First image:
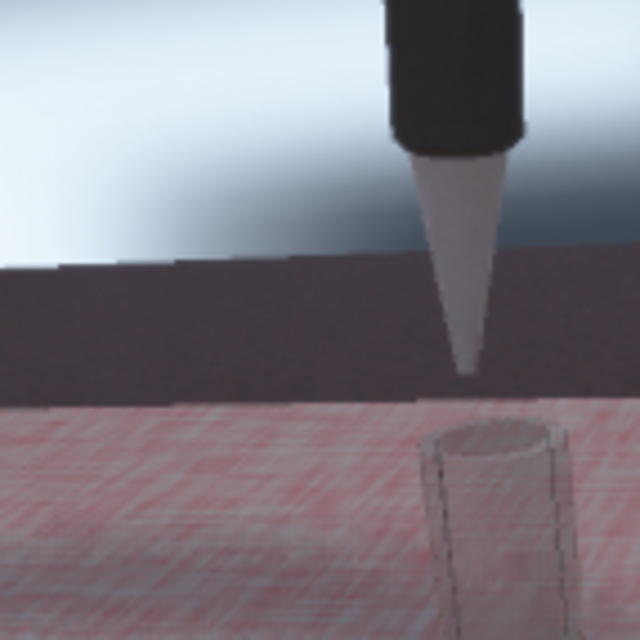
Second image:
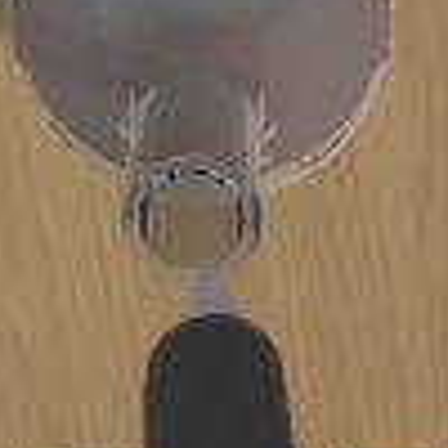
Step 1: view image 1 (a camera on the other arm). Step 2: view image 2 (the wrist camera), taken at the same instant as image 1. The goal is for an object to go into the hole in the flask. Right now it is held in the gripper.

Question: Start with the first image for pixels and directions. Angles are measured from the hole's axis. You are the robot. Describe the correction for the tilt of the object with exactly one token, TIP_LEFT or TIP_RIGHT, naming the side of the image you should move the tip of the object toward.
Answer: TIP_RIGHT
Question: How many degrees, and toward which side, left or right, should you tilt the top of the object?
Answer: 4 degrees, left
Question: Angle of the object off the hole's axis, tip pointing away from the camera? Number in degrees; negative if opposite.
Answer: 4
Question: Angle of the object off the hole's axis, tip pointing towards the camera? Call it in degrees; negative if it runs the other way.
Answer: -4
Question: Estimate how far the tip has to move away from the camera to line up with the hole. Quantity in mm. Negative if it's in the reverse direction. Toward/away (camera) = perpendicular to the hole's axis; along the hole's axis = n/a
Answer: 1
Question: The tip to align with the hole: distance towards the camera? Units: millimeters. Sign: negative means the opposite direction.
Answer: -1
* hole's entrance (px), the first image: x=492, y=438
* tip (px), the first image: x=467, y=371
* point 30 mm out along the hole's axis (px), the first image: x=457, y=95
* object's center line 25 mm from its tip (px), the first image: x=456, y=79
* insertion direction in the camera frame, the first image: [0.08, 0.91, 0.41]
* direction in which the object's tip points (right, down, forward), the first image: [0.01, 0.89, 0.46]
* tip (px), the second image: x=207, y=267
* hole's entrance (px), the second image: x=191, y=220
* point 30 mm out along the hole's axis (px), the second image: x=182, y=407
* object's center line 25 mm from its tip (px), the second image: x=216, y=410
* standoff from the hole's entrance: 7 mm
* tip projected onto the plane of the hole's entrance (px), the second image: x=208, y=231
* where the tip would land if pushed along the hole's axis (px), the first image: x=474, y=443
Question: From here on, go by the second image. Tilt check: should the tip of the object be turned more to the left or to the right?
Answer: right
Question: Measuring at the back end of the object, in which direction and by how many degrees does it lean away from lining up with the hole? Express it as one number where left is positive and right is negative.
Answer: -2°
